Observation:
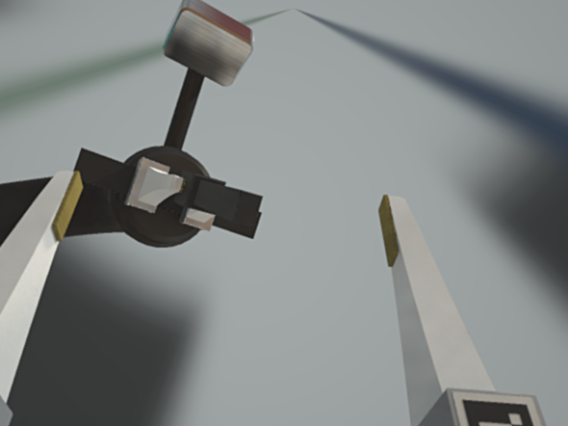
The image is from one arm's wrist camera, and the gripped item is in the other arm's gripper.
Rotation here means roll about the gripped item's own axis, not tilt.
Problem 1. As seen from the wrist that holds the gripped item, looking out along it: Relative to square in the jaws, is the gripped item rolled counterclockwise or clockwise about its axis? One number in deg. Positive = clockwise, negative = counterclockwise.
+4
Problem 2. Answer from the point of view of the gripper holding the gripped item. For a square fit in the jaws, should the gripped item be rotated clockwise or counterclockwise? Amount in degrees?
counterclockwise, 4°
